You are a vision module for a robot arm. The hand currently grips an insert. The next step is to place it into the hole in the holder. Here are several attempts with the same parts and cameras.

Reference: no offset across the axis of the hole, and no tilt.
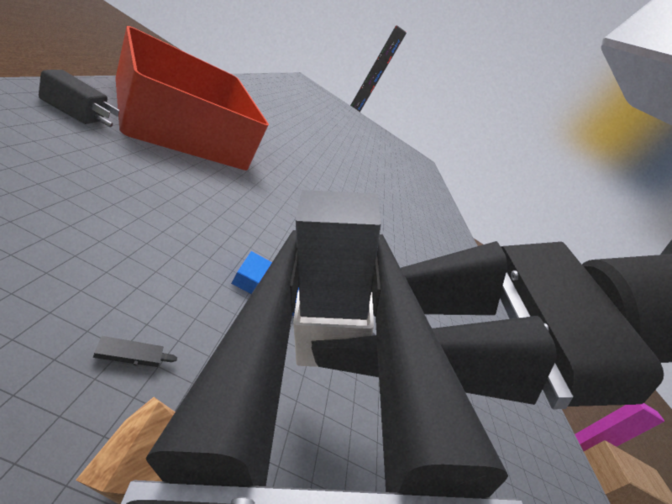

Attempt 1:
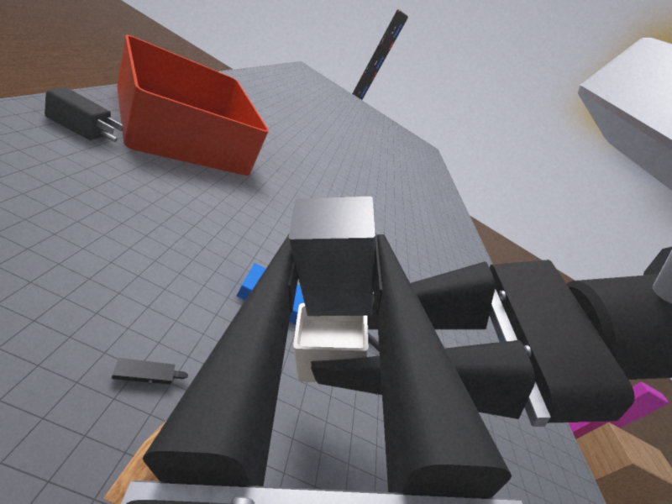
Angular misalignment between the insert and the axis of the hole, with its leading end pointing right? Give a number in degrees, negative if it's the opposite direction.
4

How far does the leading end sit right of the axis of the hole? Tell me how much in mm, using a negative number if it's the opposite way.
3.9

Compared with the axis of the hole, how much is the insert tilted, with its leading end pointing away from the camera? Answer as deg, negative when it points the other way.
7

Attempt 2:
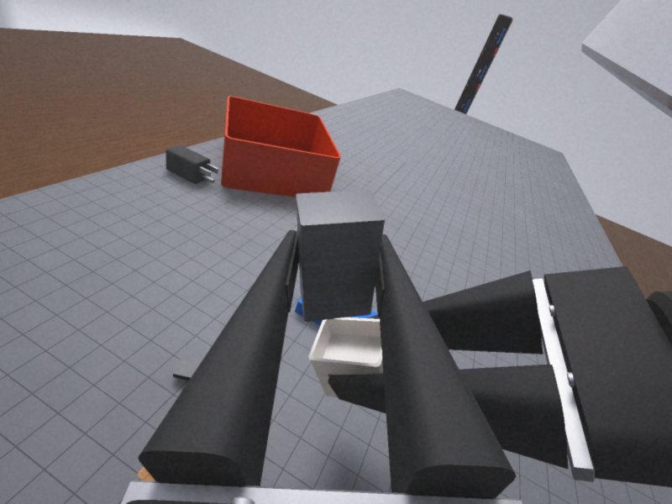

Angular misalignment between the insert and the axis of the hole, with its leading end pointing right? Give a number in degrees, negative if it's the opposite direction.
-14

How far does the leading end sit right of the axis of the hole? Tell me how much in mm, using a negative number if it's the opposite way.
-1.2

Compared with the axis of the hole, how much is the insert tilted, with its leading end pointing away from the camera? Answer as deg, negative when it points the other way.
7
